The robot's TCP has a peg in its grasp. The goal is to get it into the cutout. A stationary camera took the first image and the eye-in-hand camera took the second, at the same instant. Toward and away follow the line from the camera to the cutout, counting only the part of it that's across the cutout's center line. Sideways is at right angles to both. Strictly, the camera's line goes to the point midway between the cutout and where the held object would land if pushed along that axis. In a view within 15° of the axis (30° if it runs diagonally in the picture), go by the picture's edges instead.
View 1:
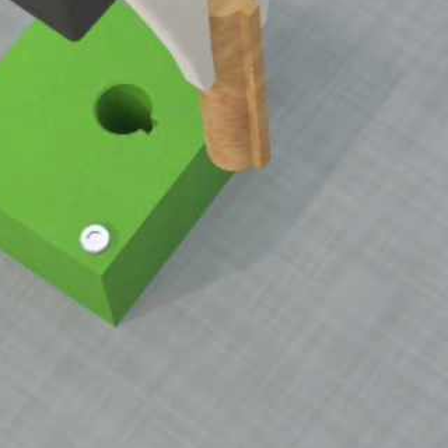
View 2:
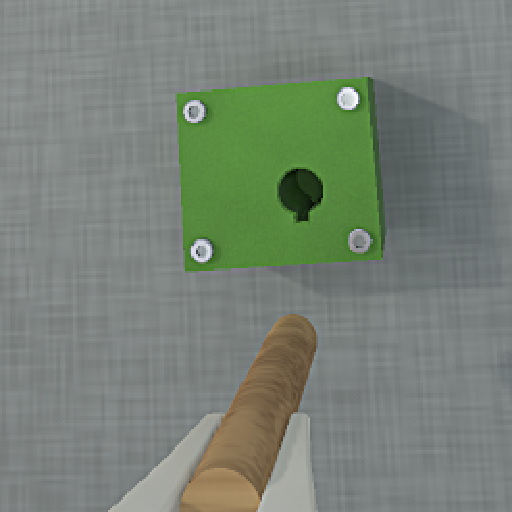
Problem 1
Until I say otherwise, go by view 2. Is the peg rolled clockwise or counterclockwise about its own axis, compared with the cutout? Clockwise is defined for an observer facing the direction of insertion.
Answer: clockwise
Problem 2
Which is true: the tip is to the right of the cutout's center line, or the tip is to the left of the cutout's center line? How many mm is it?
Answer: 17.9 mm right
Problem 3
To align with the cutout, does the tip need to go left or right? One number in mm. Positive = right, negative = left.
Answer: -17.9
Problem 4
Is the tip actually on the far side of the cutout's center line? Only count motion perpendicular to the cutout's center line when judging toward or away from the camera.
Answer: yes
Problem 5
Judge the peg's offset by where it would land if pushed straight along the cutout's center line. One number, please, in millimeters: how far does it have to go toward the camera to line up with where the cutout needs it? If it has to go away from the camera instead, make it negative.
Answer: +25.1 mm
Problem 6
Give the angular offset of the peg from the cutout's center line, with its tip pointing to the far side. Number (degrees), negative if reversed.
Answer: 1.0
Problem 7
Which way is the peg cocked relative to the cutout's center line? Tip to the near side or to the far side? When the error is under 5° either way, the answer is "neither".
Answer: neither
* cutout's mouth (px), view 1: (123, 107)
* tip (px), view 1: (235, 144)
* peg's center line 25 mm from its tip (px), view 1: (229, 85)
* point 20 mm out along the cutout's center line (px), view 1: (114, 64)
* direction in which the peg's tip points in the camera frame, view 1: [0.03, 0.49, 0.87]
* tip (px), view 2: (293, 340)
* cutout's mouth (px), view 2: (300, 191)
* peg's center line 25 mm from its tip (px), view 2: (272, 390)
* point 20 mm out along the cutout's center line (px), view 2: (286, 205)
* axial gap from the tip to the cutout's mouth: 19.7 mm
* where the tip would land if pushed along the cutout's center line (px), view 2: (306, 310)
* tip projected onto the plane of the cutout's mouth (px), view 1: (239, 185)
